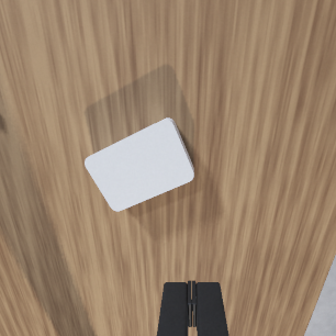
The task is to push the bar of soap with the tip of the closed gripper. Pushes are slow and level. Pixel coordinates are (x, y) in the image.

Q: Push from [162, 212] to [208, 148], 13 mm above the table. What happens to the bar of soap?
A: It slides, and turns counterclockwise by about 25° (seen from above).
